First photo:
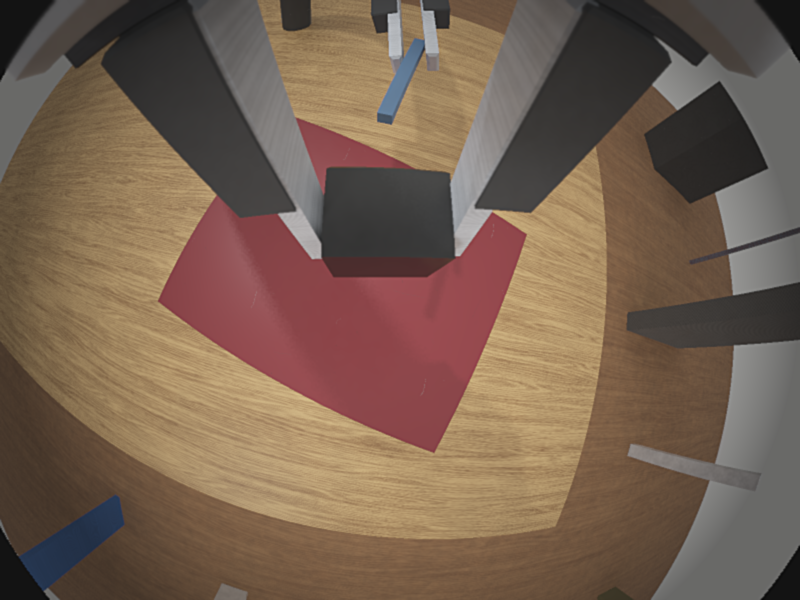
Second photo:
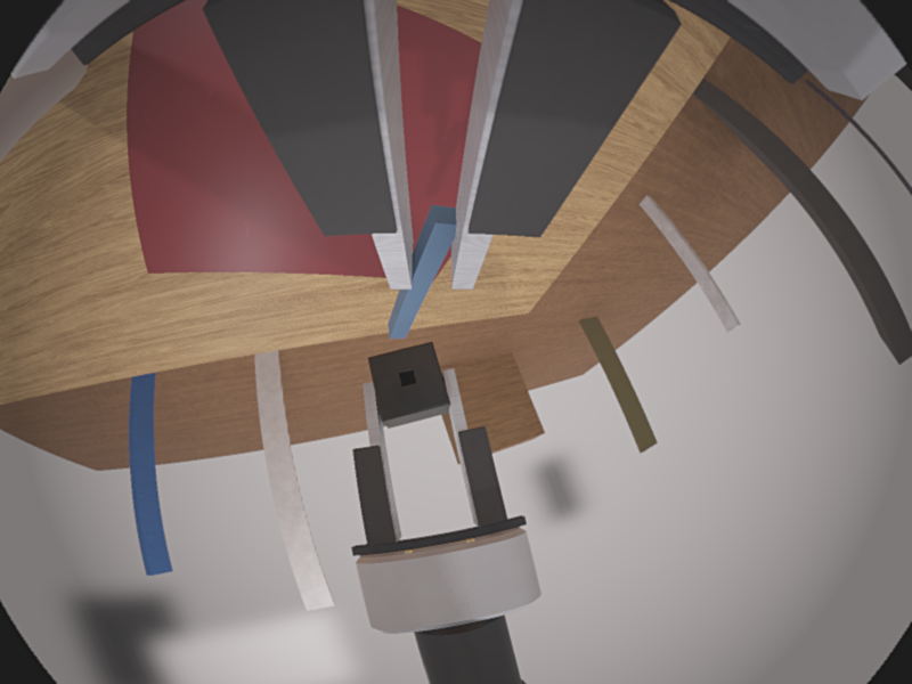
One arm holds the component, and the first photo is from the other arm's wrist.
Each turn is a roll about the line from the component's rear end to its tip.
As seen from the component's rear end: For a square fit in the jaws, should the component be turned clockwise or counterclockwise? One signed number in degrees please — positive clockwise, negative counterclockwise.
10
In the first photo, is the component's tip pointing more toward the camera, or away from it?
Toward
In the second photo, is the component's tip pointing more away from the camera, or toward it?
Away
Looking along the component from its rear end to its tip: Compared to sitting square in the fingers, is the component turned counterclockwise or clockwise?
Counterclockwise
